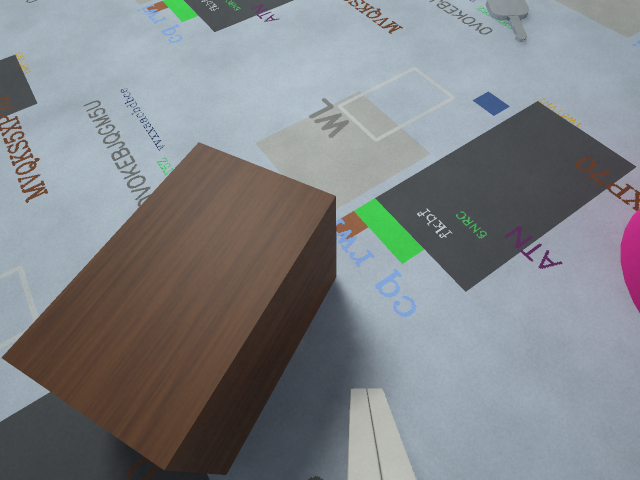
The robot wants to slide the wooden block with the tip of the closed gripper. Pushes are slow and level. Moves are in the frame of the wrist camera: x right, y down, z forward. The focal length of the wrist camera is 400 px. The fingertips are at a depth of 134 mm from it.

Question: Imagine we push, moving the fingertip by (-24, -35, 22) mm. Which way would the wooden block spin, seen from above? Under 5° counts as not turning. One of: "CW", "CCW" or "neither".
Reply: CCW

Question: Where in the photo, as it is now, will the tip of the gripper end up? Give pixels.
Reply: (297, 285)

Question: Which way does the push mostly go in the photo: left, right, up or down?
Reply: up

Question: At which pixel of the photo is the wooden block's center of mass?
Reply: (212, 306)
